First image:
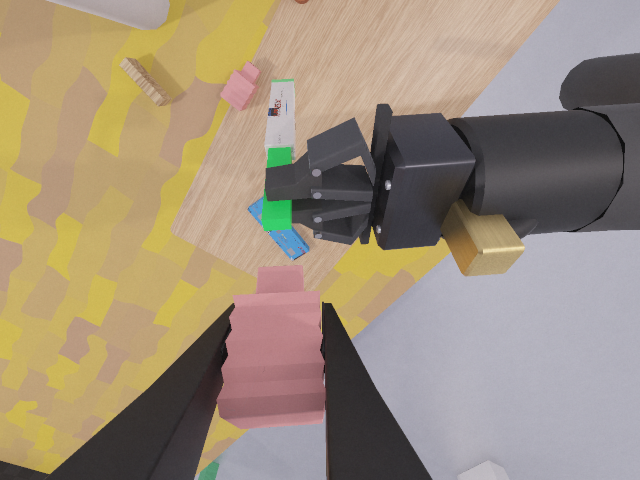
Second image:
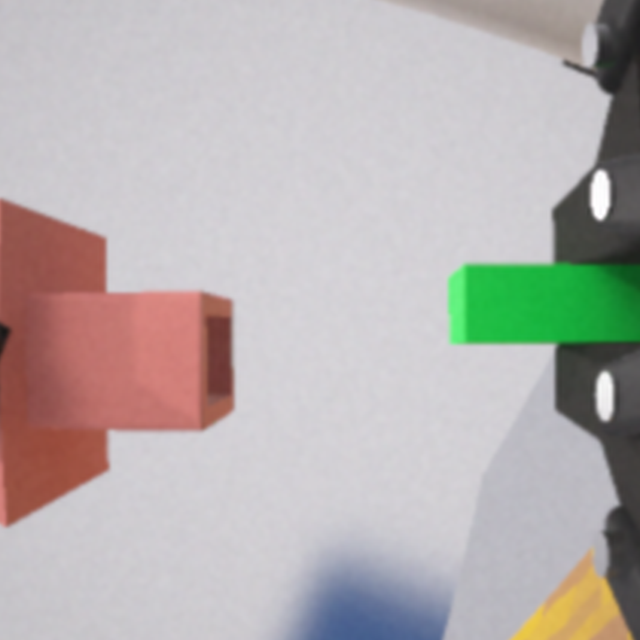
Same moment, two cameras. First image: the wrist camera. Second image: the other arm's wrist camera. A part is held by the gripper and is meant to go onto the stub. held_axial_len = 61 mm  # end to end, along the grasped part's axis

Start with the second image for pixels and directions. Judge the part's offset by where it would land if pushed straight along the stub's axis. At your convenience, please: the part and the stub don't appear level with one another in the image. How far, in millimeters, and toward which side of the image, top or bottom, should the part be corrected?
Toward the top, 5.8 mm
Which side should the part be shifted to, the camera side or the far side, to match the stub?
The far side, 3.0 mm.
